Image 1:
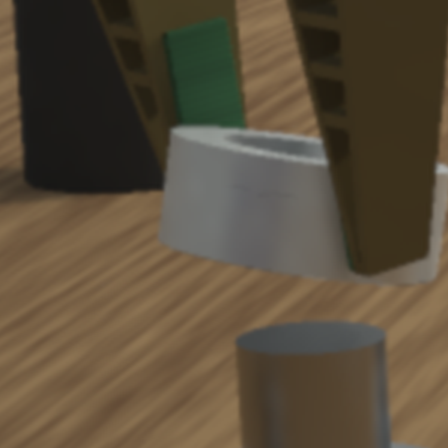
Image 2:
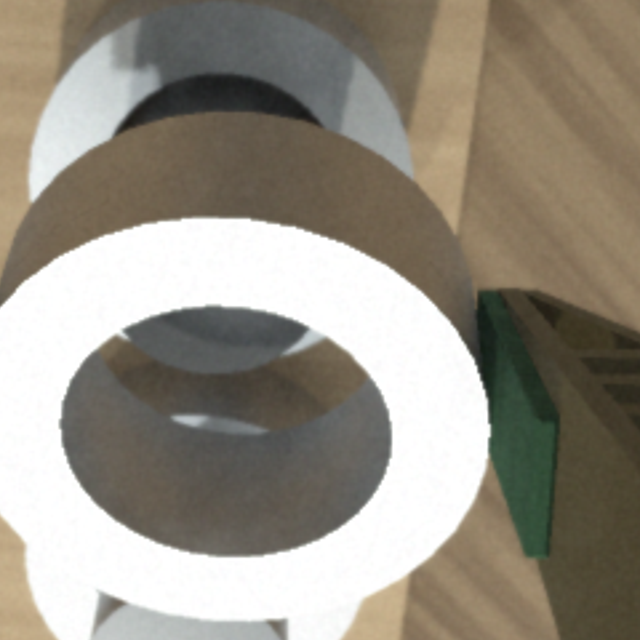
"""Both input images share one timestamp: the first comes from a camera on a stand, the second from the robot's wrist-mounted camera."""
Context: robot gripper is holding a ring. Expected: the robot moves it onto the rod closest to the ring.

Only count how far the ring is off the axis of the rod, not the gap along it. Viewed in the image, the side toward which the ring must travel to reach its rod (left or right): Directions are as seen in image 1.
Right

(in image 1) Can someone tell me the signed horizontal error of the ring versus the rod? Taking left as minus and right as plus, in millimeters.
-2 mm

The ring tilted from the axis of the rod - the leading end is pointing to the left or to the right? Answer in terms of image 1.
Left

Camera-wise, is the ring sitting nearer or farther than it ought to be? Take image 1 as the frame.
farther

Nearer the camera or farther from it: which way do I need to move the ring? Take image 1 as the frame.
Nearer the camera.

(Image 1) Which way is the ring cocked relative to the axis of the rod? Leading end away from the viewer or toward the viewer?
Toward
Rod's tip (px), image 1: (310, 337)
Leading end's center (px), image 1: (297, 259)
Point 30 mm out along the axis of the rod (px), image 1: (300, 152)
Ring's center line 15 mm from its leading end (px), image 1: (309, 166)
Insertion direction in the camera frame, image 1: [0.04, 0.95, 0.31]
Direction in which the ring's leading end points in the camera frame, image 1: [-0.14, 0.96, 0.23]
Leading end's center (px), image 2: (238, 319)
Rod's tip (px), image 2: (213, 268)
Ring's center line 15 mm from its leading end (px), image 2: (227, 419)
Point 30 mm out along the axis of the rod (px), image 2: (197, 405)
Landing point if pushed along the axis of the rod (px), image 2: (241, 269)
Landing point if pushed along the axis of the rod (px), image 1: (301, 334)
